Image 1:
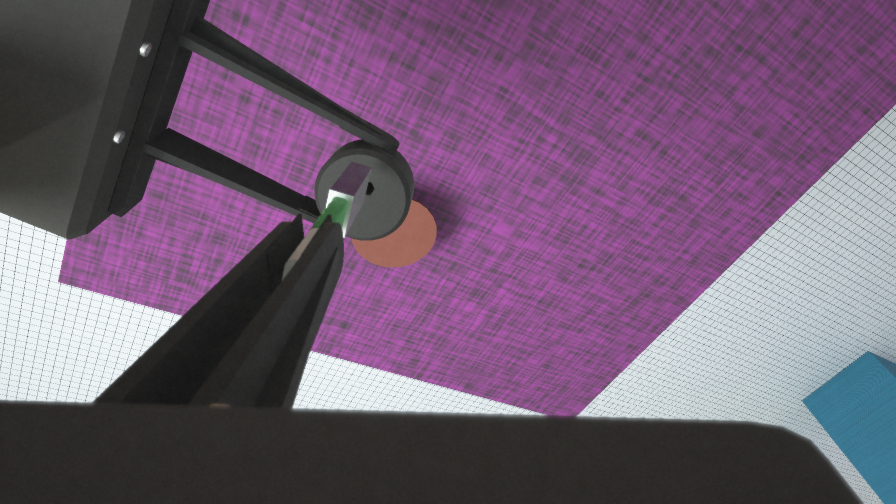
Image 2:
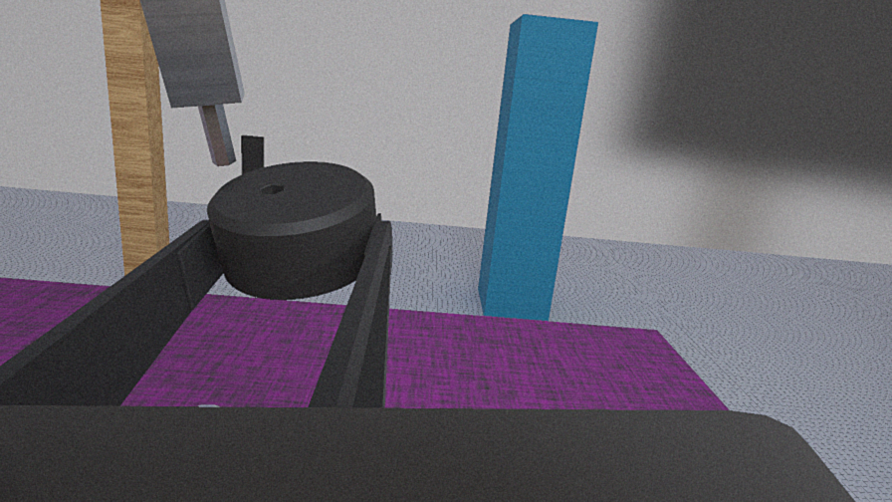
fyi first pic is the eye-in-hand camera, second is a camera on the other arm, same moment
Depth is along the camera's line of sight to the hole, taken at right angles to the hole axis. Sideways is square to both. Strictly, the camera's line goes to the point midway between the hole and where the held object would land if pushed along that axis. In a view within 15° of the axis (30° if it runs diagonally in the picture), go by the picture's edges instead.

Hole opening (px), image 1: [367, 188]
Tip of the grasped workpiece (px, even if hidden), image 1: [364, 172]
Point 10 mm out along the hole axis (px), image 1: [362, 196]
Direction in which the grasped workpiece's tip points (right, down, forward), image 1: [0.03, -0.41, 0.91]
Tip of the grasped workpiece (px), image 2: [224, 162]
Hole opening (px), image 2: [272, 189]
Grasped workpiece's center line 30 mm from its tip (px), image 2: [189, 19]
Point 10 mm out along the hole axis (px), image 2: [264, 149]
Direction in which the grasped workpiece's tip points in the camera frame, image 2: [0.02, 0.85, 0.52]
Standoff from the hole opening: 8.3 mm
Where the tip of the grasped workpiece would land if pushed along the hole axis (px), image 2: [232, 195]
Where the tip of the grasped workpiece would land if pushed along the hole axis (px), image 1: [368, 166]
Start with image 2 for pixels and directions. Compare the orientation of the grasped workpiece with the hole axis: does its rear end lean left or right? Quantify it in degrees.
0°
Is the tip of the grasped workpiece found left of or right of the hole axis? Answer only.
Left
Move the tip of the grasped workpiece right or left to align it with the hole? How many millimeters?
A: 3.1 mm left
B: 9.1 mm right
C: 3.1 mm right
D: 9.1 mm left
B
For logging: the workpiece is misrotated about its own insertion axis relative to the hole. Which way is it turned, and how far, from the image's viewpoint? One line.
counterclockwise 21 degrees
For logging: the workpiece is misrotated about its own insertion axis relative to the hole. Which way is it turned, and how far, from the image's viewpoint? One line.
counterclockwise 21 degrees
